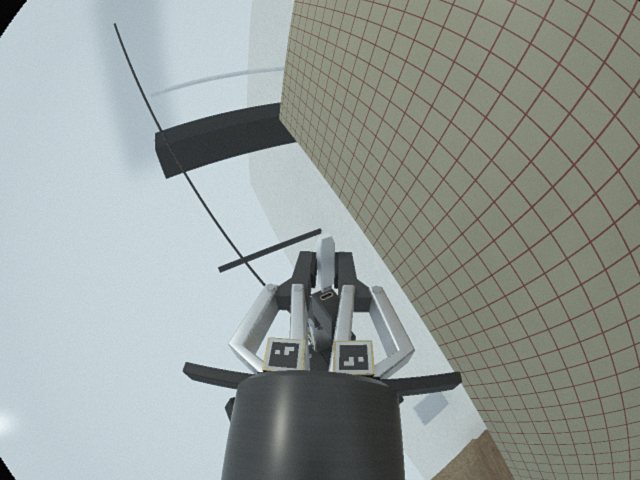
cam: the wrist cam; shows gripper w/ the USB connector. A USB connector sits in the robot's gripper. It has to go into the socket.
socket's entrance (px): (326, 296)
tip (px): (326, 289)
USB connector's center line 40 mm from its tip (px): (325, 246)
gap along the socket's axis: 9 mm
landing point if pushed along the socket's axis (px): (326, 298)
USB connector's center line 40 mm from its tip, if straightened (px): (325, 246)
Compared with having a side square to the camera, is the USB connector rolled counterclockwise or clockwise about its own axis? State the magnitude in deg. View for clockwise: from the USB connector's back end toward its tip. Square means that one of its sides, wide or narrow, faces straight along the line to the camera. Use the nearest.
Hard to tell from this view: somewhere between 7 deg counterclockwise and 35 deg counterclockwise. I'd look again from closer, or from another side.
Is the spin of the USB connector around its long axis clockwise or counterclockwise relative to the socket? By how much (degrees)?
Unclear from this view: probably between 13 deg clockwise and 15 deg counterclockwise. A closer look or another angle would help.
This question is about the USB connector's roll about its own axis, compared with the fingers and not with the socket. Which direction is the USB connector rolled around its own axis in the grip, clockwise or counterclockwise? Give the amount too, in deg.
Can't tell exactly from this view: somewhere between 22 deg counterclockwise and 50 deg counterclockwise. A closer look or another angle would help.
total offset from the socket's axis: 2 mm
